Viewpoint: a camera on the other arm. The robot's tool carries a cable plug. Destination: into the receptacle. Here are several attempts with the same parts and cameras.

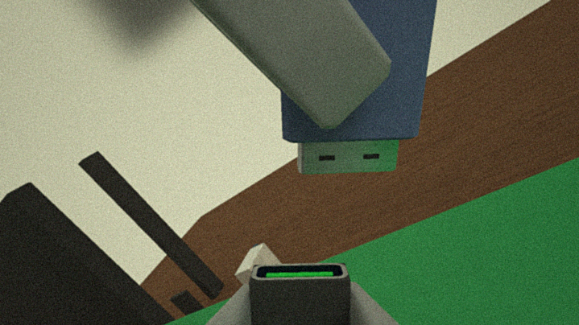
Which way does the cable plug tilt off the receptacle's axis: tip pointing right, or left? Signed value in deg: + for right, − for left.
-1

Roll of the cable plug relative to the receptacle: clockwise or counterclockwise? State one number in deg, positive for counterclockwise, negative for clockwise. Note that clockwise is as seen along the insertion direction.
2
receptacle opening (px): (299, 271)

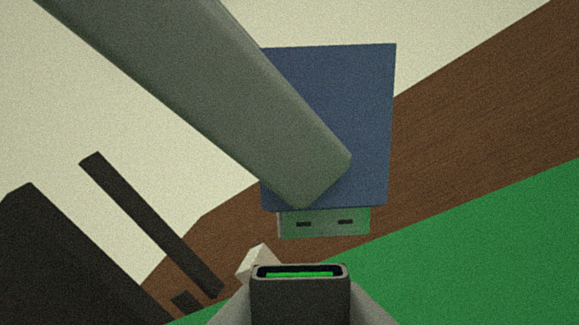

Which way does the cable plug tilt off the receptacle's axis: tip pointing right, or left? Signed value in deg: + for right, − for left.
1

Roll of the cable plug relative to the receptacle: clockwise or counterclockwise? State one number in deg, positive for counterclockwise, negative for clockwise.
3
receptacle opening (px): (299, 271)

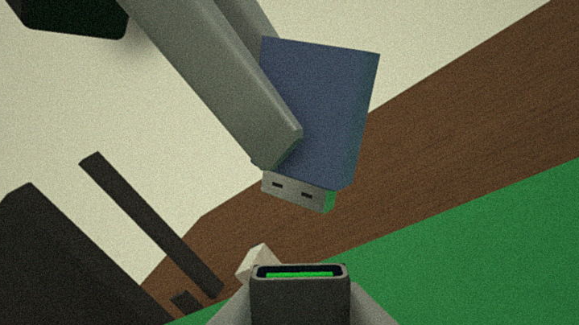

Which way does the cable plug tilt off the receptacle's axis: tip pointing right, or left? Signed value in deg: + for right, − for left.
-9

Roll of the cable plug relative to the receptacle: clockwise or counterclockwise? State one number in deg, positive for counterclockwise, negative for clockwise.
-31
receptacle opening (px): (299, 271)

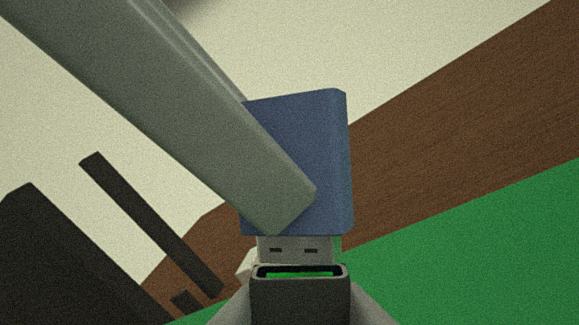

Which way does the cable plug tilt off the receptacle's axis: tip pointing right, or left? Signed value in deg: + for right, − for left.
4

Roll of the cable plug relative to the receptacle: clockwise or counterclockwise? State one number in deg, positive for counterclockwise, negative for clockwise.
-22
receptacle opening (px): (299, 271)

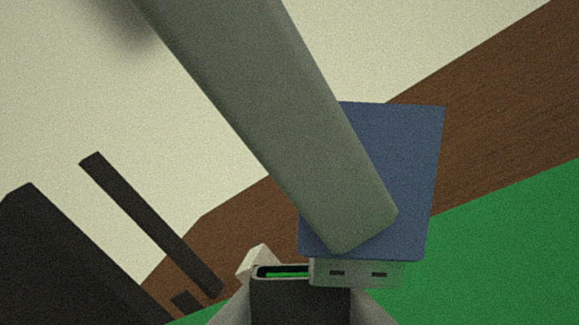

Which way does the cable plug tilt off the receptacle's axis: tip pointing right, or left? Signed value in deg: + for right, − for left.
-4

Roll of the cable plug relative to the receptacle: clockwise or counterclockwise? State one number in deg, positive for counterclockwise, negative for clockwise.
0
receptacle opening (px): (299, 271)

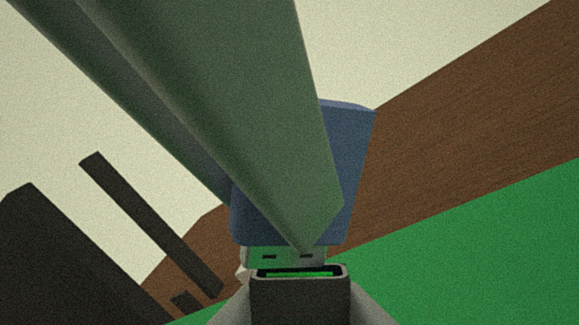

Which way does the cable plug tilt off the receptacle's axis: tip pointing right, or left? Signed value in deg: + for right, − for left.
-10

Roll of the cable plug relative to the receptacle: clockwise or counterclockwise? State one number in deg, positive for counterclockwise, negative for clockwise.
18
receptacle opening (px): (299, 271)

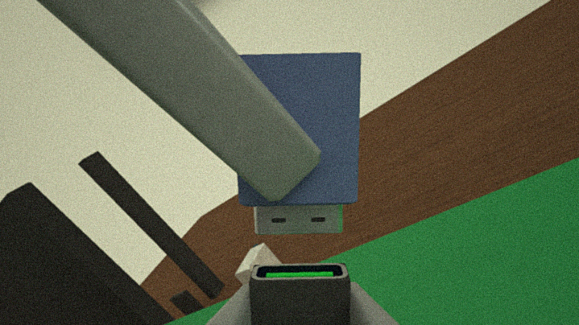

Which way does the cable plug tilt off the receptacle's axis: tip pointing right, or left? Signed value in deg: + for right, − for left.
0

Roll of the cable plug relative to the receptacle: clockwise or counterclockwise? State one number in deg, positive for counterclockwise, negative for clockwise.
0
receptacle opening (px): (299, 271)

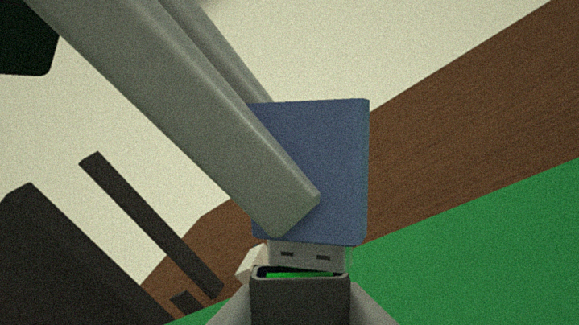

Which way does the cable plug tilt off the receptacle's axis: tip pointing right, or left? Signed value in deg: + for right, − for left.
0

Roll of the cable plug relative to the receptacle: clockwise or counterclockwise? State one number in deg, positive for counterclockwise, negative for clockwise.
-20
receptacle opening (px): (299, 271)
